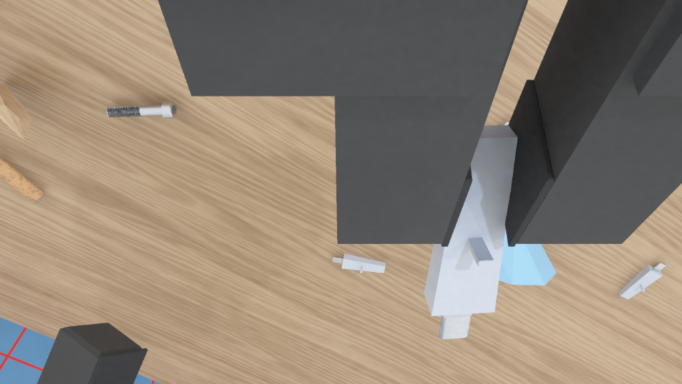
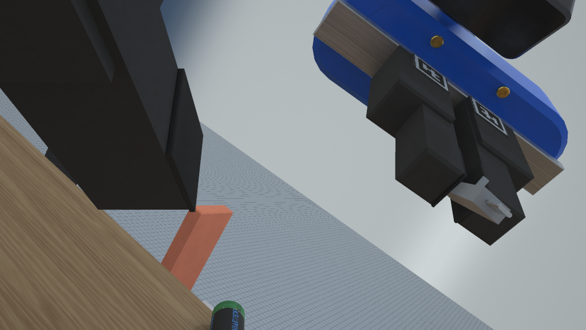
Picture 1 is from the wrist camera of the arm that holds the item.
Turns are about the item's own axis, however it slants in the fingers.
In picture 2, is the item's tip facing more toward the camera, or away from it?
toward
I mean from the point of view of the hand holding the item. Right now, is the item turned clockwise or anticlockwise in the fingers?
anticlockwise
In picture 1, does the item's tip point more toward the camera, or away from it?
away
